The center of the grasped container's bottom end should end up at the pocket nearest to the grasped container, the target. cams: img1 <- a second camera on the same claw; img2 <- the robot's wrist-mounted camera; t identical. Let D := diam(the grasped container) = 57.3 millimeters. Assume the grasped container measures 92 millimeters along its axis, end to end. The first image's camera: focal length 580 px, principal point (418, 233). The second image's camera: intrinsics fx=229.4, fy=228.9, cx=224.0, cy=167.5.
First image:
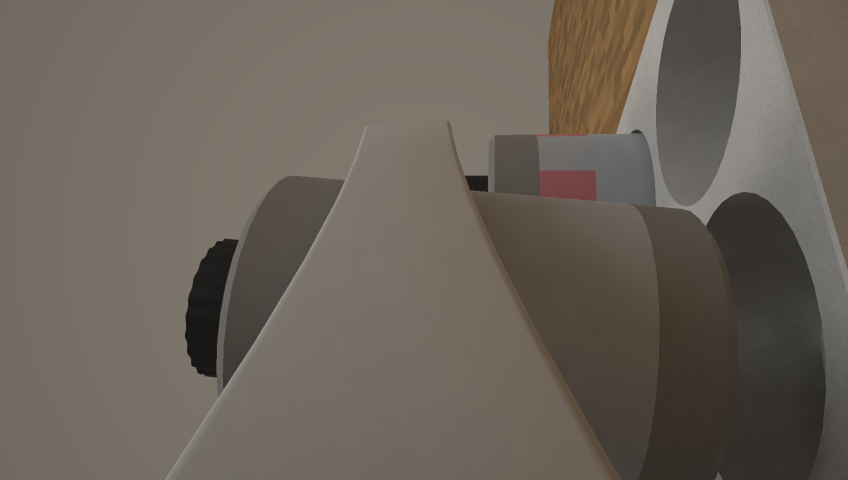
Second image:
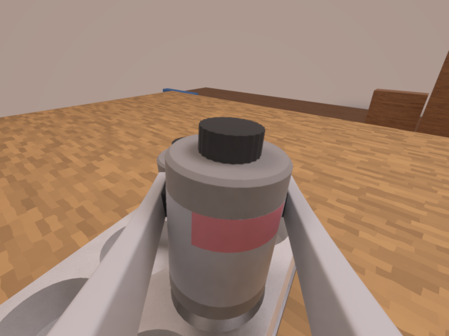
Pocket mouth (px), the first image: (738, 345)
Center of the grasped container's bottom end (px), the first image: (675, 356)
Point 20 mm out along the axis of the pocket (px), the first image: (632, 341)
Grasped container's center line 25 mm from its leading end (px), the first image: (545, 342)
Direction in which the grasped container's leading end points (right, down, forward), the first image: [0.99, 0.09, -0.10]
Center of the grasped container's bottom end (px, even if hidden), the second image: (217, 273)
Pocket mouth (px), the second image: (218, 281)
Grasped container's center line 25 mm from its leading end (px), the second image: (220, 242)
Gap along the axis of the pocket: 12.7 mm
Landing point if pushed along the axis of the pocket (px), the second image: (218, 286)
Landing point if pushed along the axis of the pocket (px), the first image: (745, 359)
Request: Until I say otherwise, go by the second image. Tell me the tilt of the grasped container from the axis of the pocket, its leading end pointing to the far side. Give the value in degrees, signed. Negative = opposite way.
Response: -1
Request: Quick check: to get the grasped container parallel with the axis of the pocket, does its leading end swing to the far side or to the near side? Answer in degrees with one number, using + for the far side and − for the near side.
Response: 1
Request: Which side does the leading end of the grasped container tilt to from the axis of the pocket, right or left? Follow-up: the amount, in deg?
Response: 5° left
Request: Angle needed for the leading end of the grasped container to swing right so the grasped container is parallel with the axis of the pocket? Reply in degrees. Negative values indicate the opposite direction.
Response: 5
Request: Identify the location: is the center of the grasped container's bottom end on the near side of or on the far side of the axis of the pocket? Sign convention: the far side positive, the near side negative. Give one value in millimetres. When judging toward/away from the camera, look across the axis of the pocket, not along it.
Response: -3.7
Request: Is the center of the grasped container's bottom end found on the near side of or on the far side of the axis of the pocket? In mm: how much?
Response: 3.7 mm to the near side
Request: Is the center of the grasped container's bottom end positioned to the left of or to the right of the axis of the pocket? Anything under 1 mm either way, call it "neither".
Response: neither
